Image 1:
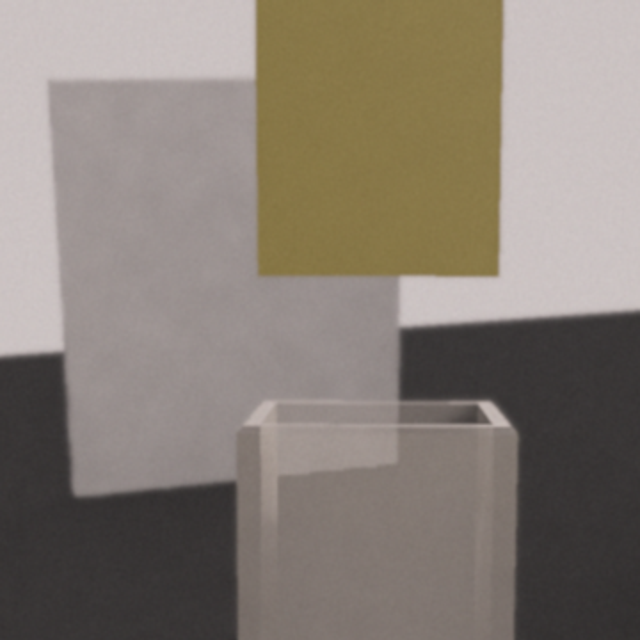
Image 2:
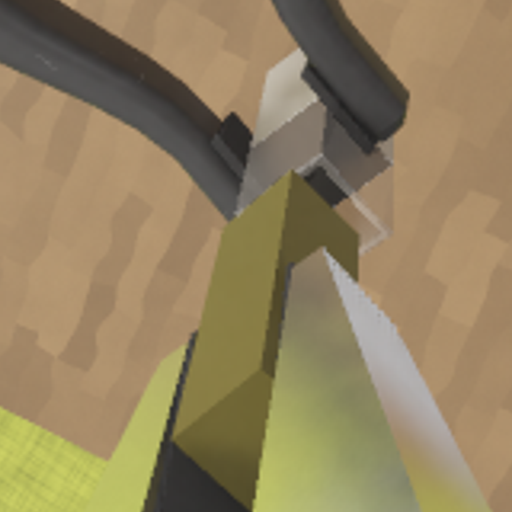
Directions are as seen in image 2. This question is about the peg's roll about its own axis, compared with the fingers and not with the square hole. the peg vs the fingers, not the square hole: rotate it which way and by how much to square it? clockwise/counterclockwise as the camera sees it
clockwise, 4°

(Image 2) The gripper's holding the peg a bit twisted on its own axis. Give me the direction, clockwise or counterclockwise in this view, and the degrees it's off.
Counterclockwise, 4°

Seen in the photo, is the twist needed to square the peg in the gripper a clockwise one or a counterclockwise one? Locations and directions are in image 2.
It's a clockwise twist.

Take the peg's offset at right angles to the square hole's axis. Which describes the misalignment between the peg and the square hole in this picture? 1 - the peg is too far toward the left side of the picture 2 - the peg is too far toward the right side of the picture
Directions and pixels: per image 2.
1

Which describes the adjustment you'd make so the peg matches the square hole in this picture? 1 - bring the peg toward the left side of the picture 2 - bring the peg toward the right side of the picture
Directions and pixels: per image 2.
2

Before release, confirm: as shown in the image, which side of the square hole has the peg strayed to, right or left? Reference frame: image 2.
Left

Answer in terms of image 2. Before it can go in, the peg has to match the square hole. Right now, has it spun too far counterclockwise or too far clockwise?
counterclockwise

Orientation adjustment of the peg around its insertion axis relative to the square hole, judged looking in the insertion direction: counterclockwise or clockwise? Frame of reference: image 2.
clockwise

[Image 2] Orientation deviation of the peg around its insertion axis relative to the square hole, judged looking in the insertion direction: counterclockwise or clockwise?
counterclockwise

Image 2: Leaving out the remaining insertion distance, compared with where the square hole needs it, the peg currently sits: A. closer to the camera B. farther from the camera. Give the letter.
A
